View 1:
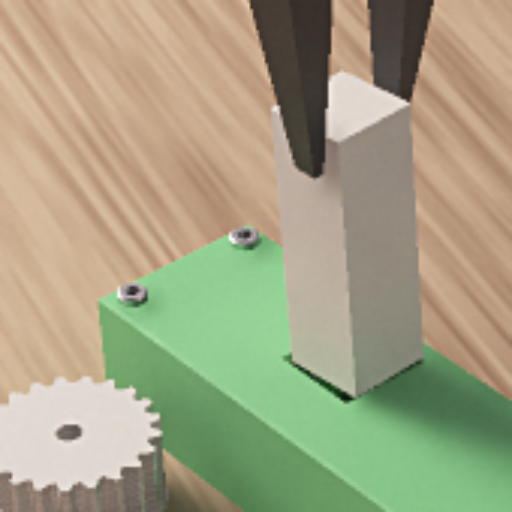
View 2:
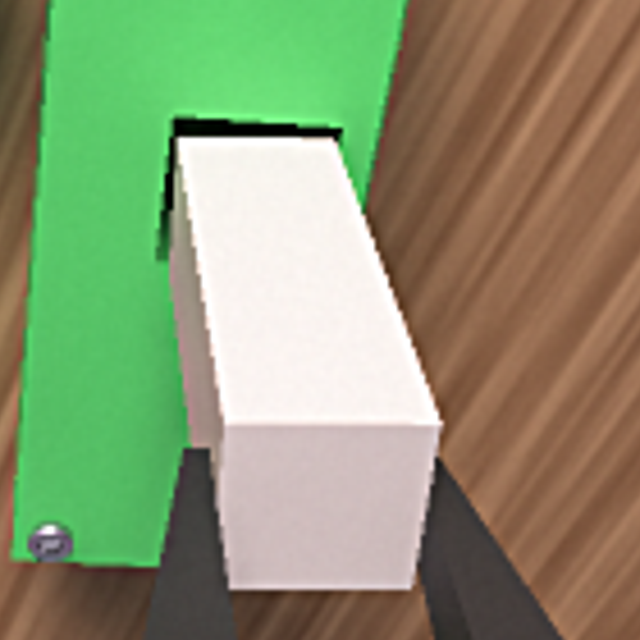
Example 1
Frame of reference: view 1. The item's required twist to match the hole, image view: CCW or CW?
CW
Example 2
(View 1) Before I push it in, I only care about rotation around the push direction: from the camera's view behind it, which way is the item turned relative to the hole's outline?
Counterclockwise
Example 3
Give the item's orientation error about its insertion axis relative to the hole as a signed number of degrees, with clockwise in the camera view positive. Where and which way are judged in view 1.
-3°
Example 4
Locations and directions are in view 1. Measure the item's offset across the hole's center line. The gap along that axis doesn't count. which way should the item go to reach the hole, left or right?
left
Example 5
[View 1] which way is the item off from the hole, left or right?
right
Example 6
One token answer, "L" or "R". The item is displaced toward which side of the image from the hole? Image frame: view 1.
R
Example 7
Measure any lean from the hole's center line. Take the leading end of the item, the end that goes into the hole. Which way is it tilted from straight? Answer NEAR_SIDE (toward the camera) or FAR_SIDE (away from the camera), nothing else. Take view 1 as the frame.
NEAR_SIDE
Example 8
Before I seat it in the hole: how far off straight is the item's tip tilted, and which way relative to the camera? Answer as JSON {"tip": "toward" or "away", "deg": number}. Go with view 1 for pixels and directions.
{"tip": "toward", "deg": 2}
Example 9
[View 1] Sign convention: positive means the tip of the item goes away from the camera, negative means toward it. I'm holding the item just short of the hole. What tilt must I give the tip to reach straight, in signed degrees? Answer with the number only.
2
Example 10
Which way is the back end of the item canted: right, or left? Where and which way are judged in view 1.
It's canted left.
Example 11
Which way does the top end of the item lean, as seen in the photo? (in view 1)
Left
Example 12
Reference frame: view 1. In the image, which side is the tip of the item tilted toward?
Right
